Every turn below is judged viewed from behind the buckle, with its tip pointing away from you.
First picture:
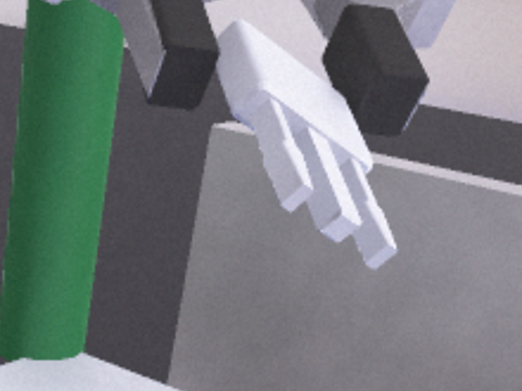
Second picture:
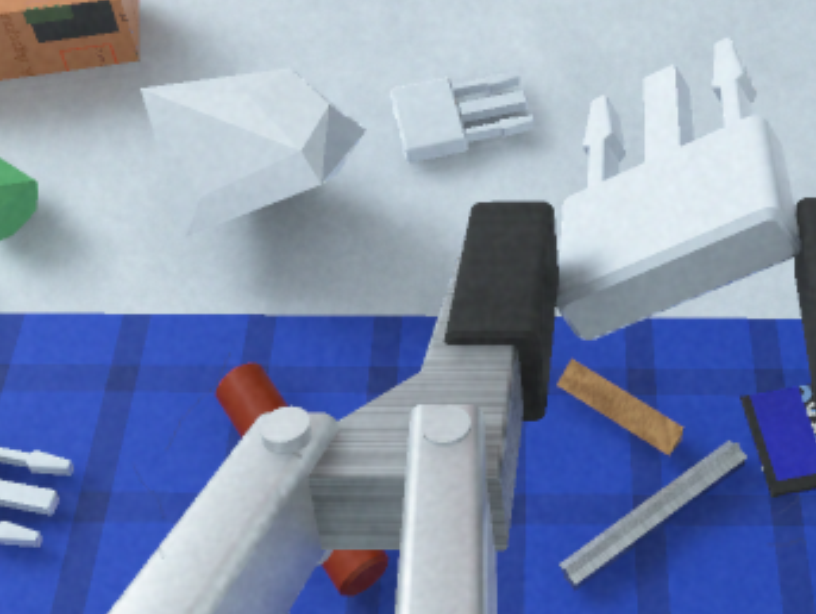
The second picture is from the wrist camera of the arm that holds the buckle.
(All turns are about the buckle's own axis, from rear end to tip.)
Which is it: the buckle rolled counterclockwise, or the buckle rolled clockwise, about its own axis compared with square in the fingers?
counterclockwise
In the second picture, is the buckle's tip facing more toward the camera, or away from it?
away
